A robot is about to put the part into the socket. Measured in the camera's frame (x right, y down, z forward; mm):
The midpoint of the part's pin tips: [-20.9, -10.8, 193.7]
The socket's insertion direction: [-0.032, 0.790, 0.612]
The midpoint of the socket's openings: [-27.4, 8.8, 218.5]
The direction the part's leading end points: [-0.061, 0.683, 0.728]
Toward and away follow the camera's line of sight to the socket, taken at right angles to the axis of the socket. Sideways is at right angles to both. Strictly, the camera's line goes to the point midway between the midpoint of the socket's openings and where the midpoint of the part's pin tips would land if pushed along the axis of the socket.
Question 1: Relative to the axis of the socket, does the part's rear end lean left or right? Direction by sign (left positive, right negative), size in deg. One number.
-1
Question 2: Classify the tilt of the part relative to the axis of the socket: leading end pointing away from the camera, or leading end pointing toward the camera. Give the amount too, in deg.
Away, 9°
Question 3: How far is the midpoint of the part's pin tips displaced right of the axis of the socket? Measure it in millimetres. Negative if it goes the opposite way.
+5
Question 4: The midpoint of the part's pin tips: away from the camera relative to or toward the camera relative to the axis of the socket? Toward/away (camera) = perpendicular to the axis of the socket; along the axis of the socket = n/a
Toward
